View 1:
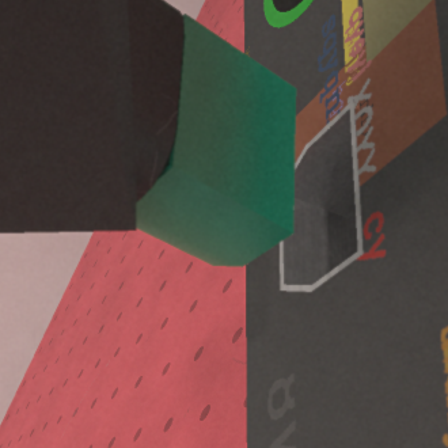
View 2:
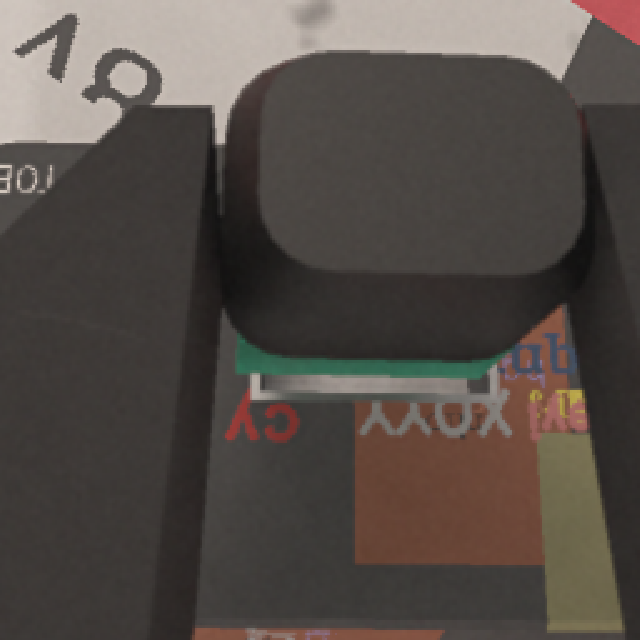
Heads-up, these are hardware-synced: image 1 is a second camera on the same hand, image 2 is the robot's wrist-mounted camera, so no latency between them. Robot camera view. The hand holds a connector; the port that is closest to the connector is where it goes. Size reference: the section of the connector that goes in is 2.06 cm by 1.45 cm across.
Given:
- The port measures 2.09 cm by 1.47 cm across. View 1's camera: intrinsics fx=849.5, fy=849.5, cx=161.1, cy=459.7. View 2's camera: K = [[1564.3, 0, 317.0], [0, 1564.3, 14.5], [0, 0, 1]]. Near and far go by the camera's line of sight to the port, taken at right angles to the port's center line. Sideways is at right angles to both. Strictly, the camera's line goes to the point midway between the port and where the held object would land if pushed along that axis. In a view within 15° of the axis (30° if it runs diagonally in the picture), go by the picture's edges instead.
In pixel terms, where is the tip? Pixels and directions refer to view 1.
(254, 190)
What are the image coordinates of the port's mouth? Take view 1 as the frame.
(316, 209)
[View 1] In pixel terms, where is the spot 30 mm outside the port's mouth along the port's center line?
(104, 128)
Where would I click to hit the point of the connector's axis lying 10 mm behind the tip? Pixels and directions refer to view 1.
(189, 153)
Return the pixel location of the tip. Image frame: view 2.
(357, 291)
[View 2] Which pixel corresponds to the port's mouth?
(374, 313)
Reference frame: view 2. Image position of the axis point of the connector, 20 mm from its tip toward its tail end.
(383, 239)
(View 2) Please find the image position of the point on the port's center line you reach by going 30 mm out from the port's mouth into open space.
(394, 190)
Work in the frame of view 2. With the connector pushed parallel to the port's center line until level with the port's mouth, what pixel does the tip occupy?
(353, 328)
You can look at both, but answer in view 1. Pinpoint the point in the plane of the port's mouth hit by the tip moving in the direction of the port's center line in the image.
(324, 216)
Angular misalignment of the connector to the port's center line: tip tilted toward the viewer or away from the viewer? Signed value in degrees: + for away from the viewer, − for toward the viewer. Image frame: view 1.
4
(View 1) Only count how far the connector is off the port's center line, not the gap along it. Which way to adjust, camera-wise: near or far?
Far.
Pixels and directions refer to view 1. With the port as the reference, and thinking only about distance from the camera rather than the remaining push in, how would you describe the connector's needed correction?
Further from the camera
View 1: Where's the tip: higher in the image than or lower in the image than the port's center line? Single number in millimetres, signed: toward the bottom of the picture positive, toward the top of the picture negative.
0.5
